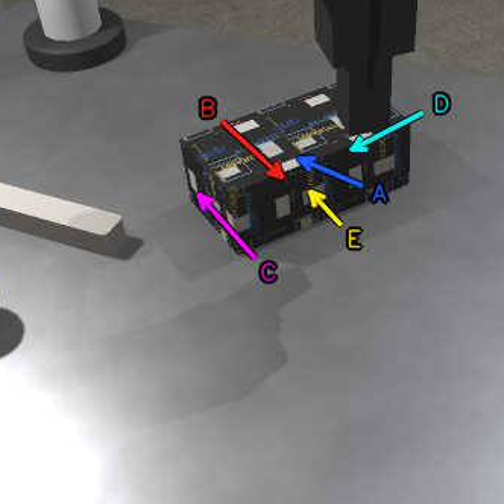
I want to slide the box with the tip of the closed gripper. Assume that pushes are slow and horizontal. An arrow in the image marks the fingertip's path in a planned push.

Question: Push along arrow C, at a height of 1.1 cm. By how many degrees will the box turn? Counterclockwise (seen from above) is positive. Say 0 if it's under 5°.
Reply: -42
